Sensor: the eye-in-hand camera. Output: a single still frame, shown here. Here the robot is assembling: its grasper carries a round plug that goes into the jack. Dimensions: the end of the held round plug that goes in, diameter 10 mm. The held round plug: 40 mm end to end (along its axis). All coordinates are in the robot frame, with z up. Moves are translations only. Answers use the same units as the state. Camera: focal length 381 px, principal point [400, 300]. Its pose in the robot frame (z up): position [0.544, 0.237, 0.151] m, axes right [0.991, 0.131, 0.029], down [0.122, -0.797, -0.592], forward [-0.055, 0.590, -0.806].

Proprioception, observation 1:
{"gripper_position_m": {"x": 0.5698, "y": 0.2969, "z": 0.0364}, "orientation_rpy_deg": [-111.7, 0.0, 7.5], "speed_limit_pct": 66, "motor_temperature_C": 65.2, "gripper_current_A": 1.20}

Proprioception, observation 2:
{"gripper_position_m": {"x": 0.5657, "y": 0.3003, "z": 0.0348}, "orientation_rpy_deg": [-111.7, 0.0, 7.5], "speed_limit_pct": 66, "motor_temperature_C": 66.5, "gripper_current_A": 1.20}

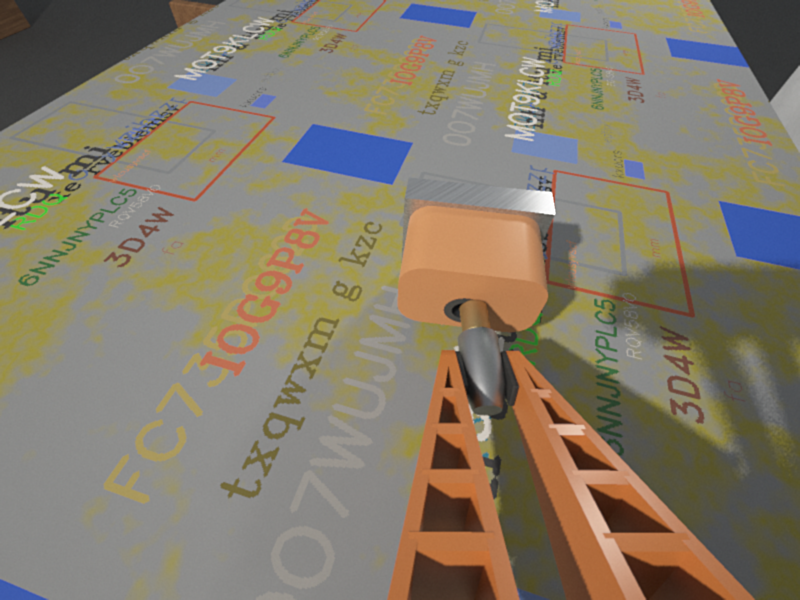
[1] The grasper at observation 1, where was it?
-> {"x": 0.5698, "y": 0.2969, "z": 0.0364}
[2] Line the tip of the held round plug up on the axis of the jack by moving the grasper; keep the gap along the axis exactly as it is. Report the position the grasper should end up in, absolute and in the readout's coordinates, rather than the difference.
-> {"x": 0.5637, "y": 0.3003, "z": 0.0295}
